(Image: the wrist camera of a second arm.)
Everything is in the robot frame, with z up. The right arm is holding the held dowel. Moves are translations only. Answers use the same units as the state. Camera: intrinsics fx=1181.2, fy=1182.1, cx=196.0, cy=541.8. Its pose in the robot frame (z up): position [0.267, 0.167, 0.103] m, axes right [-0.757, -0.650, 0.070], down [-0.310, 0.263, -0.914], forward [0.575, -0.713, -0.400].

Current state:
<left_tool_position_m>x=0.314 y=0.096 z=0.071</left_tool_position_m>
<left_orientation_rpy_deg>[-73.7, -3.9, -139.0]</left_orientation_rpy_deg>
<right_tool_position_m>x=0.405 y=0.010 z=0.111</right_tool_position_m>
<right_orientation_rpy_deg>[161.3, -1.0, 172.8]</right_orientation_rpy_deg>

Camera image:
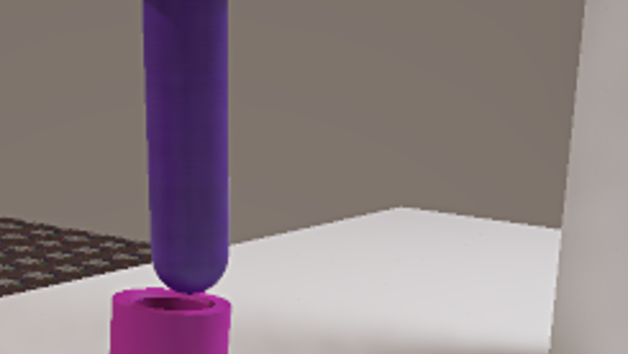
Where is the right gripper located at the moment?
x=0.405 y=0.010 z=0.111
